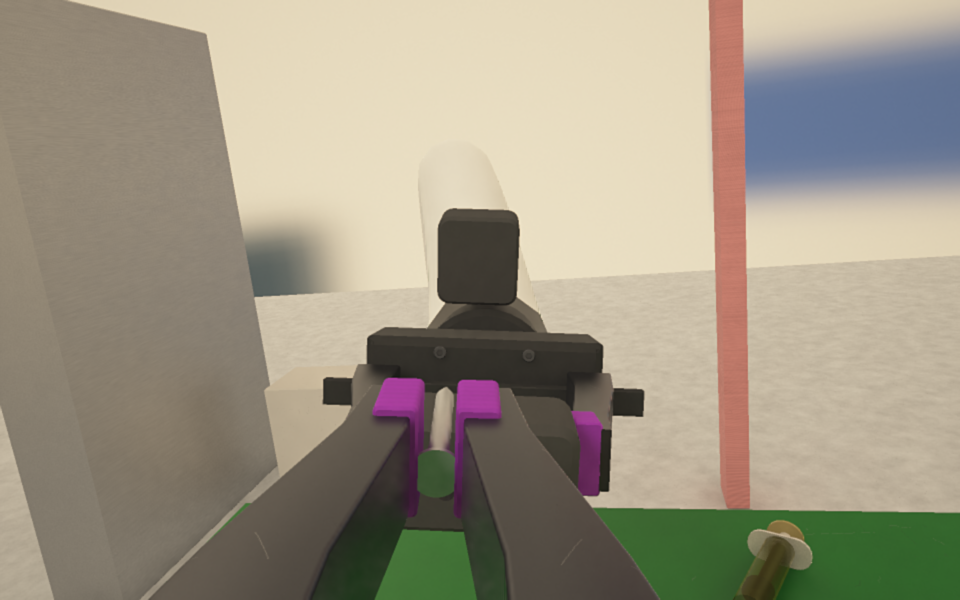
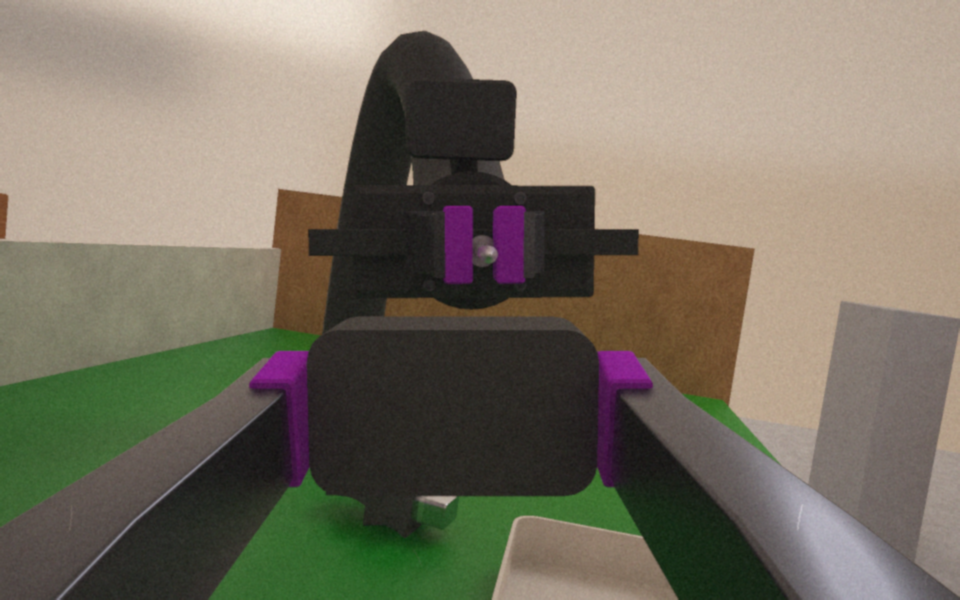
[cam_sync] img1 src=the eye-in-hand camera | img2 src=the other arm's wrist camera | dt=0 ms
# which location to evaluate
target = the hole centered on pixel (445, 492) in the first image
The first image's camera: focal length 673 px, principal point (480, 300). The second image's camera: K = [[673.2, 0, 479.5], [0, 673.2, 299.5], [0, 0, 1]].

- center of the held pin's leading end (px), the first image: (446, 388)
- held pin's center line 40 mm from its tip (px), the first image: (436, 471)
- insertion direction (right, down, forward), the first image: [0.03, -0.21, 0.98]
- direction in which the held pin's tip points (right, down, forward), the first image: [-0.01, -0.22, 0.98]
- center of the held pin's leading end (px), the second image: (490, 255)
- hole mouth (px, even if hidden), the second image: (491, 401)
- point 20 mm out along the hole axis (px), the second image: (489, 380)
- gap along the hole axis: 8 mm
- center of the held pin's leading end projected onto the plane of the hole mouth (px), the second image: (490, 256)
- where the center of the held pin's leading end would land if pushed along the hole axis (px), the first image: (448, 376)
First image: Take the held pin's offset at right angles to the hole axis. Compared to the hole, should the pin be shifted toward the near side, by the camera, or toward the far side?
Toward the far side, 29 mm.
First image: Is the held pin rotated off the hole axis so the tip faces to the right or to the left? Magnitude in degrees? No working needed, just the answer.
left, 2 degrees
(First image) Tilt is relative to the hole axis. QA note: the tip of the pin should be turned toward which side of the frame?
Right
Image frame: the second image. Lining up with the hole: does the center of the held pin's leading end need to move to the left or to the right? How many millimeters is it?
0 mm
